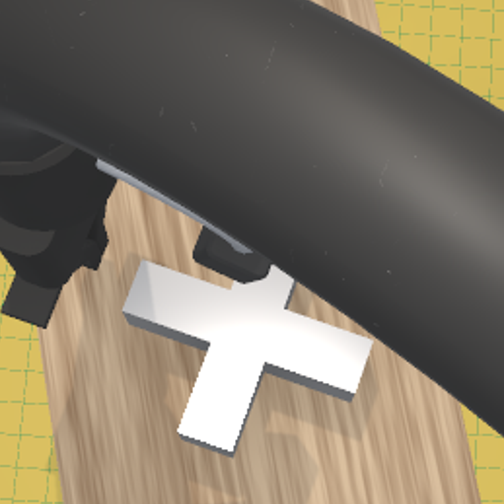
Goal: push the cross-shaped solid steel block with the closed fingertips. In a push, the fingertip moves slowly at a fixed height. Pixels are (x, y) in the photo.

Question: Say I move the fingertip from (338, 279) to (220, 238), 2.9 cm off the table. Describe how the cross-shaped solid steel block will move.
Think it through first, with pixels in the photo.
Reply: In the photo, it goes mostly left.
The center of mass is at (247, 332). Projected to the push's height, it's at (247, 327).
The push's line passes above the center of mass.
Pushing left, above the center of mass, turns it counterclockwise.
Answer: It slides, and turns counterclockwise by about 35° (seen from above).
